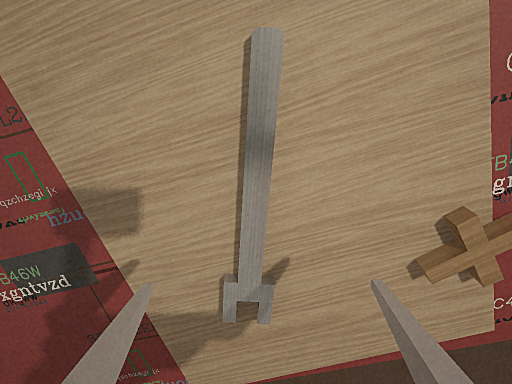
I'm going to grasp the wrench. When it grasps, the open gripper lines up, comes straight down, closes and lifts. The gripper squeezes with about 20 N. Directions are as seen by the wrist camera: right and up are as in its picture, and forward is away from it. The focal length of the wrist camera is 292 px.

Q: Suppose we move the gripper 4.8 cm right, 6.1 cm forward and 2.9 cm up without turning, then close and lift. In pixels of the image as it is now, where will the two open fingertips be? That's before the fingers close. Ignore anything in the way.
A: (254, 215) and (406, 212)

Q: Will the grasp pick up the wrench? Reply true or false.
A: false

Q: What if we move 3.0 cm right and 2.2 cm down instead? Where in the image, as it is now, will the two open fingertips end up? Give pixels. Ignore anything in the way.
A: (215, 330) and (433, 327)

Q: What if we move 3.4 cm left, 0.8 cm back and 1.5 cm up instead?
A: (72, 258) and (302, 254)

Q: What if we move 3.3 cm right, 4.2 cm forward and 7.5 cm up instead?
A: (229, 143) and (396, 140)

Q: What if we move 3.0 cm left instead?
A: (91, 285) and (308, 282)
